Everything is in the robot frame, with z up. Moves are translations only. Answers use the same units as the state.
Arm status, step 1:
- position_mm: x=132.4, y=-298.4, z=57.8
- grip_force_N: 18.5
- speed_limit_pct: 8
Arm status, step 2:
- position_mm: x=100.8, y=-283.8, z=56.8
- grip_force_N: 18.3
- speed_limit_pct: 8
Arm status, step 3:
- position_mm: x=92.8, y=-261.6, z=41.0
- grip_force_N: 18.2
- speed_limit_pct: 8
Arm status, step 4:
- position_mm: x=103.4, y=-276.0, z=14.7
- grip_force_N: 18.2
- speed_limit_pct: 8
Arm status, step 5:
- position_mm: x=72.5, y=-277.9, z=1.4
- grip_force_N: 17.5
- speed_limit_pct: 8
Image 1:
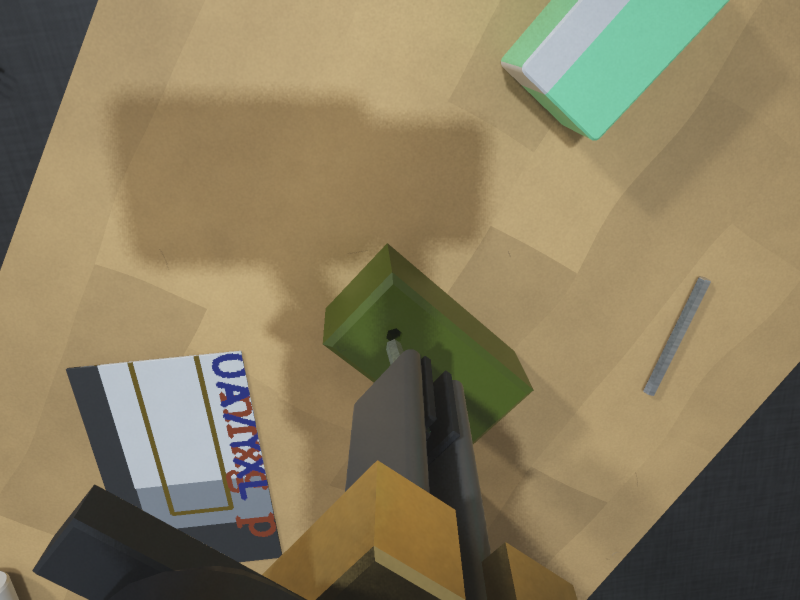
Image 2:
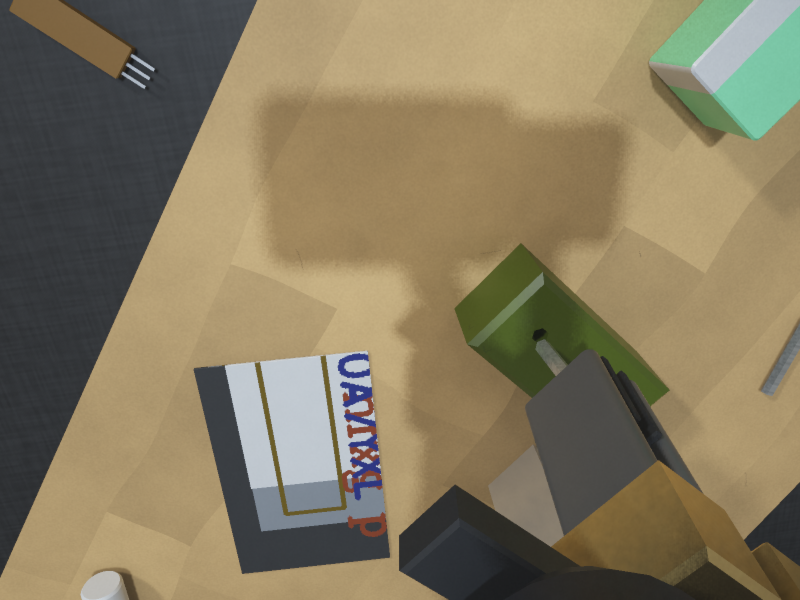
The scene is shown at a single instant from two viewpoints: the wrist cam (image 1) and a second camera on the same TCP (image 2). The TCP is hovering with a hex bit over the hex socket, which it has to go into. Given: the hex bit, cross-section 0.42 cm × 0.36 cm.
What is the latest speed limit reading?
8%
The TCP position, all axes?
x=72.5, y=-277.9, z=1.4
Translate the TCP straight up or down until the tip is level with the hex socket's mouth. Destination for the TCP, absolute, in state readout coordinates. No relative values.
x=72.5, y=-277.9, z=-3.1
